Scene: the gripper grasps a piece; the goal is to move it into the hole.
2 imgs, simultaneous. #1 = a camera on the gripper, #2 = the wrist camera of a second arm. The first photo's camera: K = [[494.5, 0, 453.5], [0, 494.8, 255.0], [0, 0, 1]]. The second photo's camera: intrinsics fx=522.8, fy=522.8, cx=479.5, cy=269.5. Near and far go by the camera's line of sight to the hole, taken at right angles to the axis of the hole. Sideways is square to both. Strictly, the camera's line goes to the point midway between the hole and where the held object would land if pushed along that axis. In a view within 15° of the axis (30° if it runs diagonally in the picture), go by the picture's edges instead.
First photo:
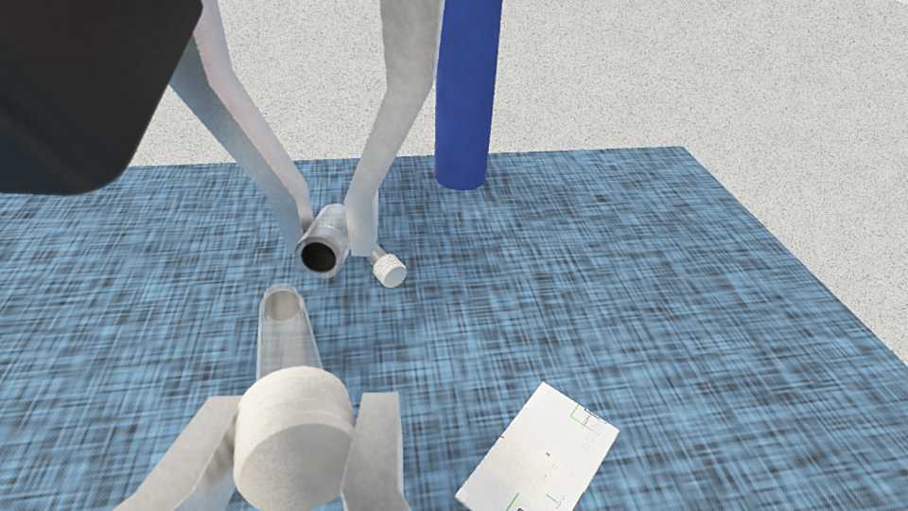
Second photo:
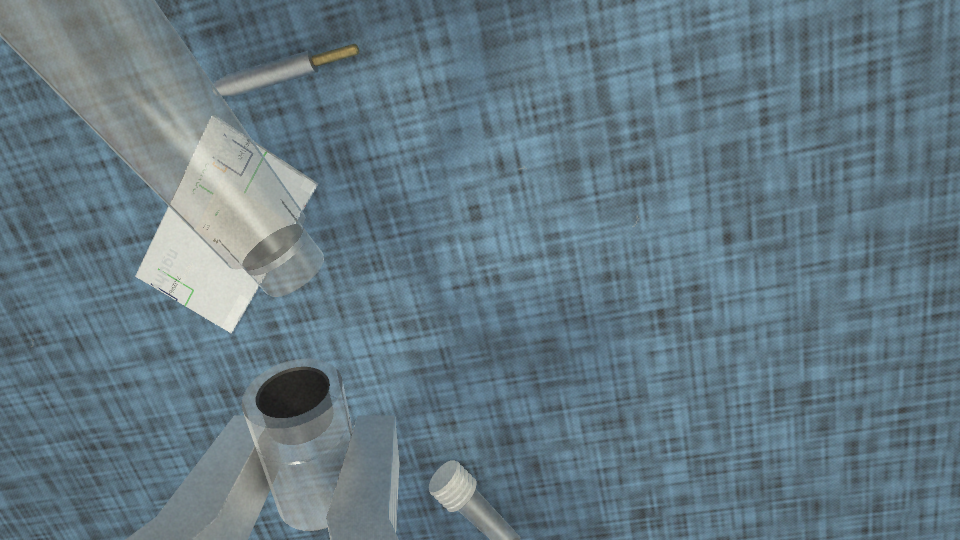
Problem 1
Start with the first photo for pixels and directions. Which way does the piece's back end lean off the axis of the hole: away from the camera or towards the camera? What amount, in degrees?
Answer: 18° towards
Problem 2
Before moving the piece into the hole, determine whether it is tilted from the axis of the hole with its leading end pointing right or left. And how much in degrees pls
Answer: 16° left
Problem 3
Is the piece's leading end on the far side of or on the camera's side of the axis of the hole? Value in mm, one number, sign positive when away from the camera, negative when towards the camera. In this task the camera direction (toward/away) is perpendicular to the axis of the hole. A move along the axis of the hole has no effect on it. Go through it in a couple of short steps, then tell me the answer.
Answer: The first photo: leading end at (281, 297), hole at (318, 258)
The second photo: leading end at (296, 274), hole at (293, 390)
Let g be the gap along the axis, d the offset away from the first photo's camera, and s the offset to the right in the first photo
s ≈ -3.1 mm
In the first photo it looks 13.4 mm out along the axis: 0.56 g + 0.83 d + 0.02 s = 13.4
In the second photo it looks 4.0 mm across the axis (right is positive): 0.87 d - 0.5 s = 4.0
Solving: g = 19.9 mm, d = 2.8 mm
=> 2.8
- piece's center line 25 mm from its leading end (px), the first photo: (287, 349)
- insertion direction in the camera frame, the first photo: [0.05, -0.49, 0.87]
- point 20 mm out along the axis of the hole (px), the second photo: (261, 275)
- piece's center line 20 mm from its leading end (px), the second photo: (182, 138)
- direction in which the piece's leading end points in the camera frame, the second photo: [0.41, 0.73, 0.55]
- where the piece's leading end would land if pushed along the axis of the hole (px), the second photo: (322, 387)
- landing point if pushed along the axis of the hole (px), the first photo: (304, 259)
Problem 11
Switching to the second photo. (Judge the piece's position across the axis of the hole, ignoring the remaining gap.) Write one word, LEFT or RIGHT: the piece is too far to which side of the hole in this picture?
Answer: RIGHT
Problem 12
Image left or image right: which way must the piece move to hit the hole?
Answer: Image left
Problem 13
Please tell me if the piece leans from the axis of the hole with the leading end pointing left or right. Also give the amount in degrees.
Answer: 23° right
